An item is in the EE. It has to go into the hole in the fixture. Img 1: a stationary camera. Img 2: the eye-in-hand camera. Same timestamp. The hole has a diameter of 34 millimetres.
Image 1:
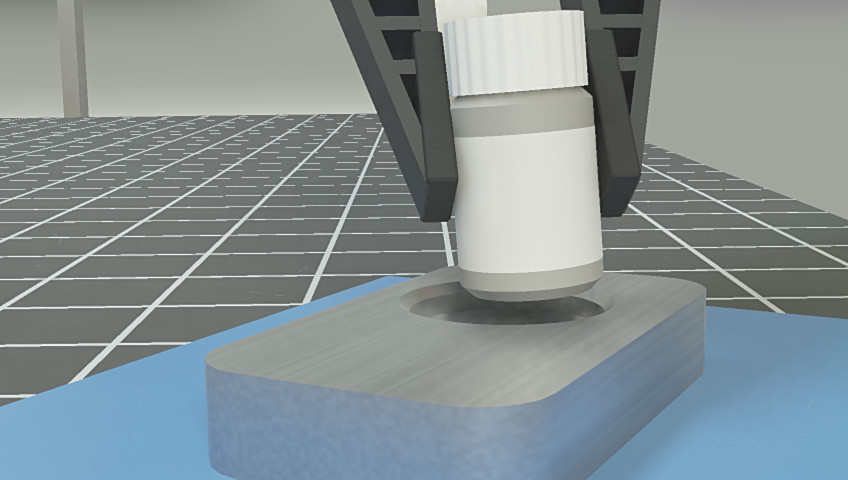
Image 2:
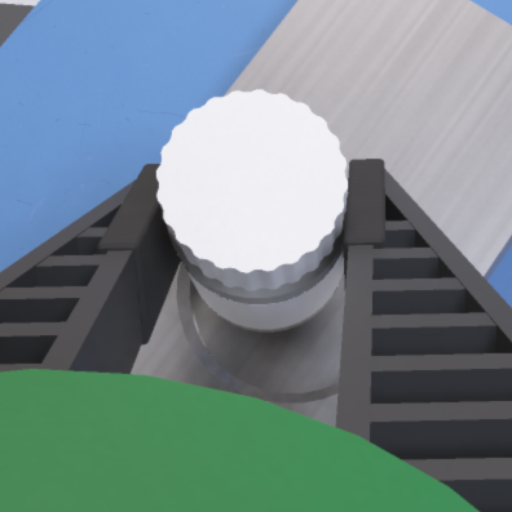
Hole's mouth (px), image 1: (506, 299)
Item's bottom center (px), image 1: (532, 289)
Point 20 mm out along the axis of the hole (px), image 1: (506, 185)
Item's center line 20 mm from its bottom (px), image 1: (524, 172)
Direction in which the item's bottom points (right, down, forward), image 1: [0.08, 0.99, 0.13]
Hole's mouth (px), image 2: (293, 286)
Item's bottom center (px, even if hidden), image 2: (268, 258)
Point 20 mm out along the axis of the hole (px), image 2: (281, 255)
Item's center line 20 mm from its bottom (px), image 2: (262, 229)
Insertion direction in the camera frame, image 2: [0.01, 0.29, 0.96]
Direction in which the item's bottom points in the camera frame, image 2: [-0.06, 0.25, 0.97]
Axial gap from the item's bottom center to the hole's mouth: 3 mm
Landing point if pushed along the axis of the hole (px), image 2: (270, 262)
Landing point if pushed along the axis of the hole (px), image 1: (532, 304)

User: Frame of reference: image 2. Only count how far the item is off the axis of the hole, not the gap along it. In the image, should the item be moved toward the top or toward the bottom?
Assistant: Bottom

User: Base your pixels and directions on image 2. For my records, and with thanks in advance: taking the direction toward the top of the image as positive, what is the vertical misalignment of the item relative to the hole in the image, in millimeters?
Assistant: +4 mm

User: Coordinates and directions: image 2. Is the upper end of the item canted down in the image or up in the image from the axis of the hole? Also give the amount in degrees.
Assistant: 2° down

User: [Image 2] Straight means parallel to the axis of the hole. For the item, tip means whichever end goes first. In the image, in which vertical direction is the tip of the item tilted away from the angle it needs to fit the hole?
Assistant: Up

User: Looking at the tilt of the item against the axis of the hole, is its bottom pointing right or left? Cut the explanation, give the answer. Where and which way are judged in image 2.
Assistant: Left

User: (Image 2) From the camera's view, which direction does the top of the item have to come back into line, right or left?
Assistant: Left

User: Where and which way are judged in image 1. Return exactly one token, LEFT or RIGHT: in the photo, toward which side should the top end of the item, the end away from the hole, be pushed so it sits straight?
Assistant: RIGHT

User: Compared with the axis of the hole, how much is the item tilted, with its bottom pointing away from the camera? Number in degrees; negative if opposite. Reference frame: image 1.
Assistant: -1
